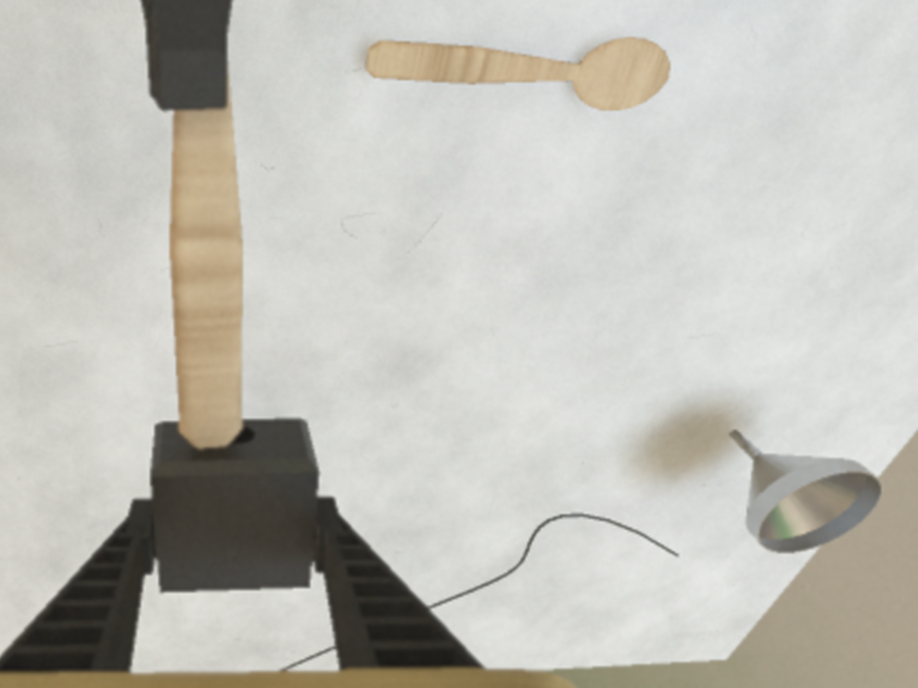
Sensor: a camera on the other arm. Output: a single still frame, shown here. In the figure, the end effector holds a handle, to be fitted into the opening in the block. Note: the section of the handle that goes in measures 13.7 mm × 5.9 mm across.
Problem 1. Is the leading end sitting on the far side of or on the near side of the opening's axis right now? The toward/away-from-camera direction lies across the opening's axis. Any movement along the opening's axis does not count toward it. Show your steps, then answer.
Leading end at (211, 442), opening at (221, 435)
Gap along the axis ≈ 0.2 mm
Pushed straight in, it lands at (211, 443)
Its miss has a component of 7.9 px to the near side
Scale that way ≈ 2.47 px/mm
Offset = 7.9 / 2.47 = 3.2 mm
=> near side
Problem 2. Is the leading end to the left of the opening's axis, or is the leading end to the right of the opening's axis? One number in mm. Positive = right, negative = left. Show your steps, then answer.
Leading end at (211, 442), opening at (221, 435)
Gap along the axis ≈ 0.2 mm
Pushed straight in, it lands at (211, 443)
Its miss has a component of 10.7 px left
Scale that way ≈ 4.45 px/mm
Offset = 10.7 / 4.45 = 2.4 mm
=> -2.4
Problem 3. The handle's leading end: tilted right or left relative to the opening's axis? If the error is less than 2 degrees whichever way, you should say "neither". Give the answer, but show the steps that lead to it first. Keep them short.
Leading end at (211, 442)
50 mm back along its center line: (205, 216)
If it were straight, that would be at (205, 214)
The difference has a component of 0.1 px left
At about 5.51 px/mm, that's 0.1 / 5.51 = 0.0 mm
Its tail end leans asin(0.0 / 50) = 0° that way
=> neither
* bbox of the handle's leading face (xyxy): [192, 437, 229, 447]
